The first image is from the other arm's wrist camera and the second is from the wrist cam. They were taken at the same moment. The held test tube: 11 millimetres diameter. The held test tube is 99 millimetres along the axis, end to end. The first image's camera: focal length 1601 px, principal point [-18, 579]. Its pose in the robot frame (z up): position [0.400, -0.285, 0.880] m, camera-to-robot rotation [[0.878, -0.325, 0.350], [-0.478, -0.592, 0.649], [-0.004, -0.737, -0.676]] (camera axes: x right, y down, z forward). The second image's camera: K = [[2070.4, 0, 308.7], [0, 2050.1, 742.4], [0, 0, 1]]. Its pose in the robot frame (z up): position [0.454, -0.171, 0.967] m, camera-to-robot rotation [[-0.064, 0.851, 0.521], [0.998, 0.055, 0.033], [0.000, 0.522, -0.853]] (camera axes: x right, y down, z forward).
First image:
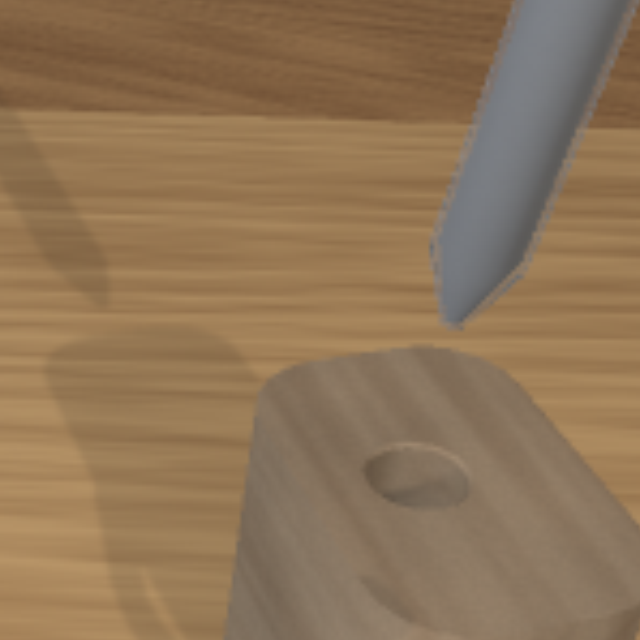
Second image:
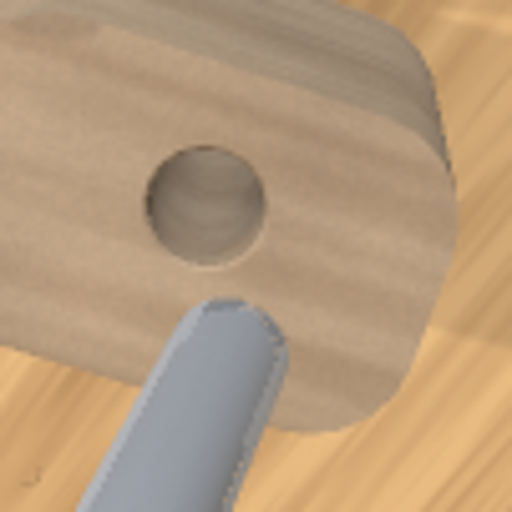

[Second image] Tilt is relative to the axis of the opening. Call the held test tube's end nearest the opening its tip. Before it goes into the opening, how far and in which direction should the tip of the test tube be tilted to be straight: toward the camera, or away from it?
2° away from the camera
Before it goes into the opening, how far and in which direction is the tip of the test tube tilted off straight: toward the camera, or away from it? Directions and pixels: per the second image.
2° toward the camera
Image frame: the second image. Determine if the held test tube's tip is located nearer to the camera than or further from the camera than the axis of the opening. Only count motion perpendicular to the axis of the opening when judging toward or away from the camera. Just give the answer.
Further
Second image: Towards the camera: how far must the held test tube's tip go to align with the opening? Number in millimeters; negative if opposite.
+4.7
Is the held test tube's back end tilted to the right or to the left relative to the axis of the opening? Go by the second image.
Left
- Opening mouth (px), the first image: [418, 475]
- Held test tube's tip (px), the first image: [452, 323]
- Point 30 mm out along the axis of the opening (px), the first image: [468, 257]
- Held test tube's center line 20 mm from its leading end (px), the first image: [507, 178]
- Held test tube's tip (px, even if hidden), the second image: [246, 317]
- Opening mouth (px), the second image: [206, 209]
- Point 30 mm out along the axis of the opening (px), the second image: [192, 309]
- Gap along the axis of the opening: 17.3 mm
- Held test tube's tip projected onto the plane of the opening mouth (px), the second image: [251, 260]
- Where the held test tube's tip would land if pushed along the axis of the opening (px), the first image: [424, 441]
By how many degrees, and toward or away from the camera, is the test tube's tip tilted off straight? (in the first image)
5 degrees, away from the camera.
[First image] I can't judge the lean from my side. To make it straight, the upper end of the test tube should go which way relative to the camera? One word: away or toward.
away
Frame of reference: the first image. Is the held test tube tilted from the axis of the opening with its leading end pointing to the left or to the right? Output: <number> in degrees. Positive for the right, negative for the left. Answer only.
-7
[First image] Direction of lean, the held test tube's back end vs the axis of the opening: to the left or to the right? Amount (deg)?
7° right
